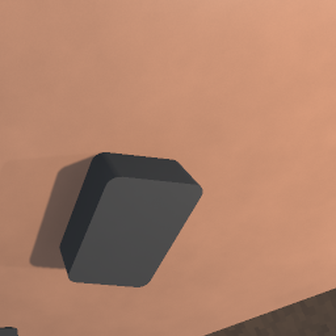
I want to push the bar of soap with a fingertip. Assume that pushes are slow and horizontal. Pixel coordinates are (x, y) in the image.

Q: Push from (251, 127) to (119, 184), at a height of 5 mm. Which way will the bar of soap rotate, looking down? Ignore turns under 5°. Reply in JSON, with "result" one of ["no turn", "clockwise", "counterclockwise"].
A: {"result": "counterclockwise"}
